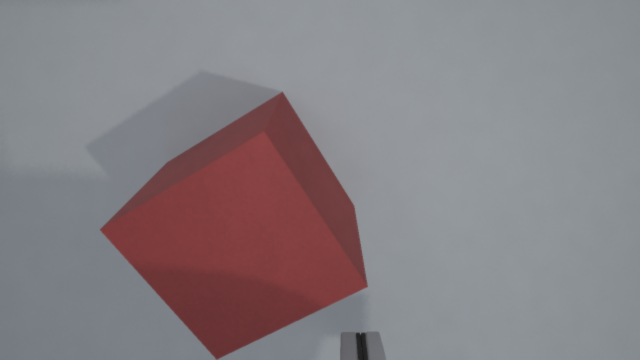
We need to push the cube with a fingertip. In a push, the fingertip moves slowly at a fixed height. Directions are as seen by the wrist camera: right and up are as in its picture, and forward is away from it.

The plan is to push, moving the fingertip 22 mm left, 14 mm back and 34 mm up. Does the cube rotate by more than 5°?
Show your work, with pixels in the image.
The push goes from (359, 348) to (281, 239).
In the image, it goes mostly up.
The center of mass is at (252, 215). Projected to the push's height, it's at (255, 204).
The push's line passes through the center of mass.
Pushing up, through the center of mass, slides it with almost no turn.
Answer: No

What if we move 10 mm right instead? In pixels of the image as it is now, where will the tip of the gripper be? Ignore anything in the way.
(392, 347)

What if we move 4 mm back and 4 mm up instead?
(361, 339)

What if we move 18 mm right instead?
(422, 348)
